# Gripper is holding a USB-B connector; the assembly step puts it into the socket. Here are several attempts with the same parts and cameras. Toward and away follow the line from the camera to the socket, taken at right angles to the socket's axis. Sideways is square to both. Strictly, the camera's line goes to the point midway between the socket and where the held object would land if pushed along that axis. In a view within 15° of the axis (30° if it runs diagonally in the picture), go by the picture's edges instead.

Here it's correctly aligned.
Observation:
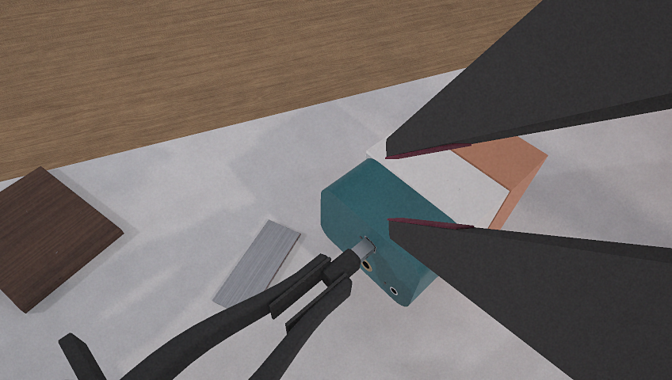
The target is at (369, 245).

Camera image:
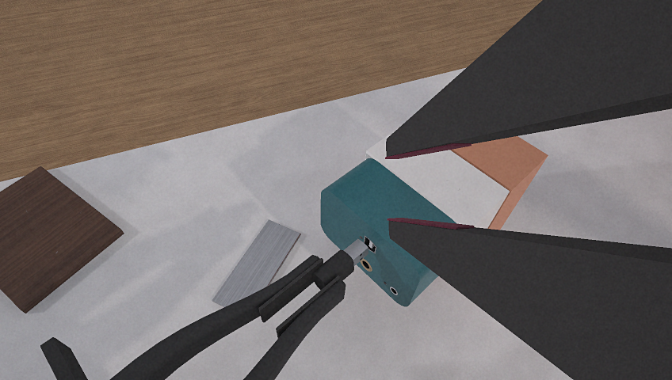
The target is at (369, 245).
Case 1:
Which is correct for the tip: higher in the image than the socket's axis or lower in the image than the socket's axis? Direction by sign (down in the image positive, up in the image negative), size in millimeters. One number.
-1.5
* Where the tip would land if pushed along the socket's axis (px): (370, 240)
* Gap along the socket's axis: 5.4 mm

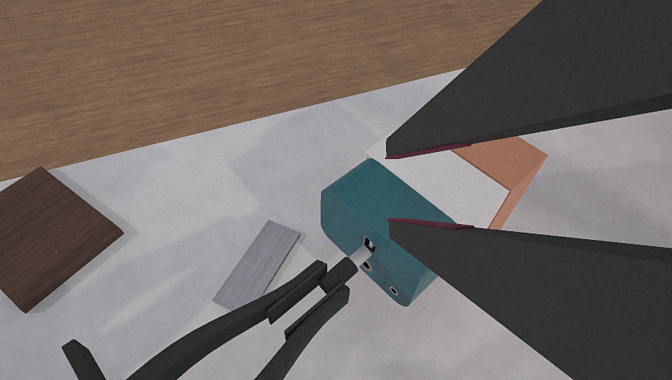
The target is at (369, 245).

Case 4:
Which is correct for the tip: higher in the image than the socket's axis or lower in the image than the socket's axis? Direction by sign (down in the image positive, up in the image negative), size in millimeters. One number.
1.1
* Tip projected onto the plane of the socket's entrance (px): (368, 248)
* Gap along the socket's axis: 1.7 mm

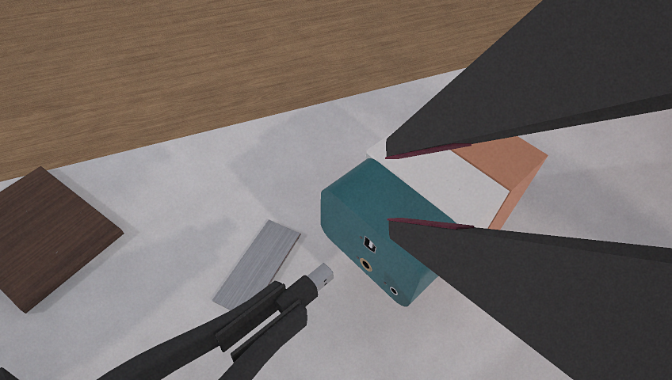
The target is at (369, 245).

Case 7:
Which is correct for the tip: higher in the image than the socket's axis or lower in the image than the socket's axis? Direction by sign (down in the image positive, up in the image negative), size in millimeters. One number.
-3.3
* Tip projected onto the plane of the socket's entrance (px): (365, 240)
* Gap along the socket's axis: 26.9 mm

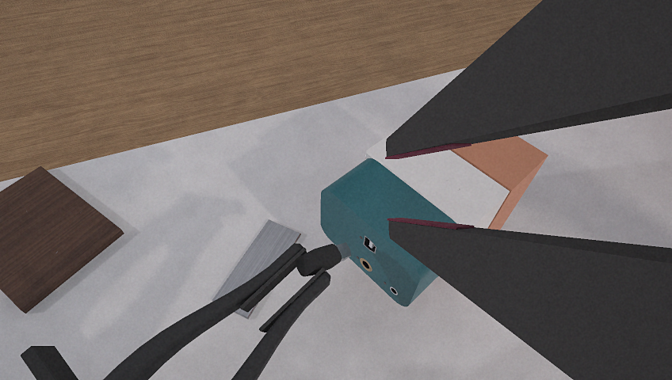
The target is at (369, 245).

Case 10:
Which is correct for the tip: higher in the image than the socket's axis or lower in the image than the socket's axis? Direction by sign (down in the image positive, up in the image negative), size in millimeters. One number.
-5.8
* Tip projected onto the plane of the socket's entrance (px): (364, 235)
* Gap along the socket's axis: 14.9 mm

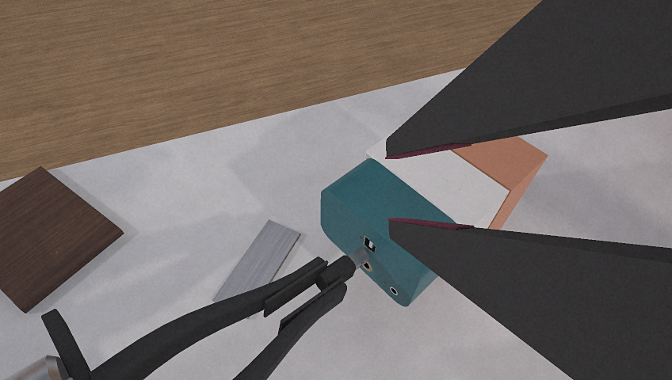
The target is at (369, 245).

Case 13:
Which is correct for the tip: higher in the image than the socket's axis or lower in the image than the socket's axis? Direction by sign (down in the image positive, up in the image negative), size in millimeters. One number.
2.0
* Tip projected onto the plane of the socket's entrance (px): (367, 251)
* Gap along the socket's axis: 2.7 mm
